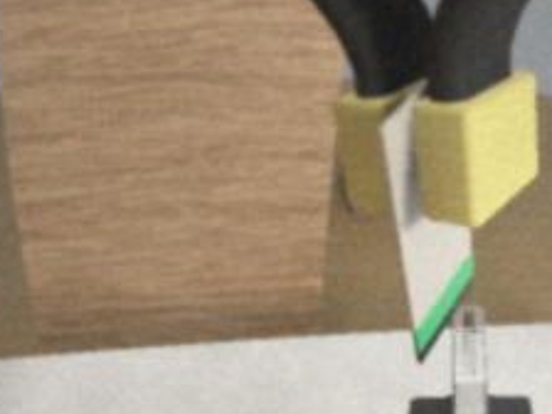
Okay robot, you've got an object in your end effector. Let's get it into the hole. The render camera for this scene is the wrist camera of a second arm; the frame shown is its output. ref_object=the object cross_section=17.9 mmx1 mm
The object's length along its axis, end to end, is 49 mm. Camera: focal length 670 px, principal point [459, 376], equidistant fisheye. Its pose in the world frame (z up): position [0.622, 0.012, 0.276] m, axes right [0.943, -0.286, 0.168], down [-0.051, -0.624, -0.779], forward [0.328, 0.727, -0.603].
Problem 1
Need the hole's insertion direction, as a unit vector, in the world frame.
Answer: [0.19, -0.03, -0.98]

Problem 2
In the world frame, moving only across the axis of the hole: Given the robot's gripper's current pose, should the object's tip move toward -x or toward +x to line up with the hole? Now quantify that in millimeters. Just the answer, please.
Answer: +x, 3.7 mm

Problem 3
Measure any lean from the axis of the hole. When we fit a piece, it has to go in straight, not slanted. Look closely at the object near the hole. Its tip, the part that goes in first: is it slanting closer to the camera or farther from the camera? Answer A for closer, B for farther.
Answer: B

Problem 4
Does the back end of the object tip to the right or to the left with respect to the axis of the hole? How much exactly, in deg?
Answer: Left, 1 deg

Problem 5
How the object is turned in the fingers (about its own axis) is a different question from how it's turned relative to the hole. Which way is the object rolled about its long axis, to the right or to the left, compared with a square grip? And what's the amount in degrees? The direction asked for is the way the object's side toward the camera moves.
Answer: Left, 2 deg

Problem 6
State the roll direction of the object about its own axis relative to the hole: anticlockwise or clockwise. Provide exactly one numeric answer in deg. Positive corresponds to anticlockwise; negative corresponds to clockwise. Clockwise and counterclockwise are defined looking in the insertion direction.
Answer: -29

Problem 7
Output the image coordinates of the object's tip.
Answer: [445, 323]

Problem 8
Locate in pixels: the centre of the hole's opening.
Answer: [469, 340]

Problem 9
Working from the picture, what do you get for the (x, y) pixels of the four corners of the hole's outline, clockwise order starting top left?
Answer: [463, 310], [473, 310], [475, 374], [464, 375]

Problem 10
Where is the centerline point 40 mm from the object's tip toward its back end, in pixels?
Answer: [429, 143]

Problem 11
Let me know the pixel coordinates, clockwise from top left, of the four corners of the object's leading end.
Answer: [467, 284], [472, 286], [421, 365], [416, 362]

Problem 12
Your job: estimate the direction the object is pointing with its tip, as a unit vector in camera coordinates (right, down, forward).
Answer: [0.04, 0.49, 0.87]

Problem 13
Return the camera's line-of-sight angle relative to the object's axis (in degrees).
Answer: 34 deg

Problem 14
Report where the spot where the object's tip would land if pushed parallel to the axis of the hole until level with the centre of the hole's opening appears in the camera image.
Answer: [446, 341]

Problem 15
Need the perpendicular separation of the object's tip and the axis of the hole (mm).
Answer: 3.9 mm
